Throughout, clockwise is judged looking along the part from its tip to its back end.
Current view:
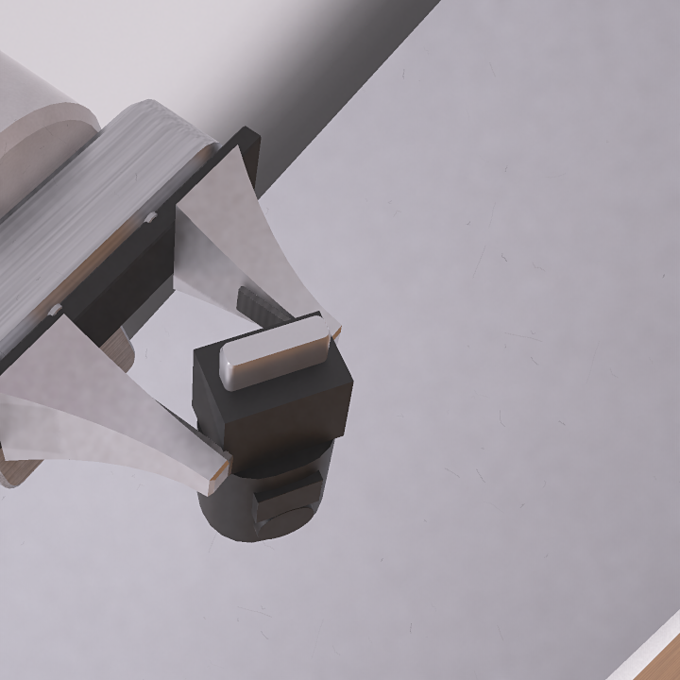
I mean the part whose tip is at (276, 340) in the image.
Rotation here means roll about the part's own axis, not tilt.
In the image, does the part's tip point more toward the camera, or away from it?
toward

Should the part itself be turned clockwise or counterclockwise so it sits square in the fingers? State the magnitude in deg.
counterclockwise, 32°
